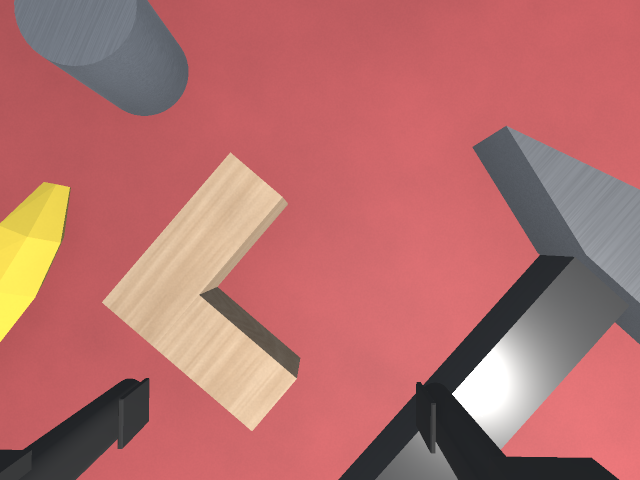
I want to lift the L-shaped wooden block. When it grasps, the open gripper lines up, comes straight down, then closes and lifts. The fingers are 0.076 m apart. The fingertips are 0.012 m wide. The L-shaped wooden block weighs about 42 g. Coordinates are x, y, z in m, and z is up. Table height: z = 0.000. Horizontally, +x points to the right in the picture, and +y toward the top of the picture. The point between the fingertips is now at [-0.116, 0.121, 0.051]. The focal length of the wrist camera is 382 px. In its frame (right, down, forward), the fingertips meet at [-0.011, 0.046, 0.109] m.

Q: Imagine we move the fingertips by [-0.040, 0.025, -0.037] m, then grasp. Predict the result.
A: It's held firmly, and lifts cleanly.

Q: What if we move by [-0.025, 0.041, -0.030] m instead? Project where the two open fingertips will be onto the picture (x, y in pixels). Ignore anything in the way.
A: [117, 254] and [325, 256]

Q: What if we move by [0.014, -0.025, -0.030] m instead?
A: [224, 434] and [432, 436]

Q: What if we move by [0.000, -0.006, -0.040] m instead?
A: [195, 372] and [390, 374]
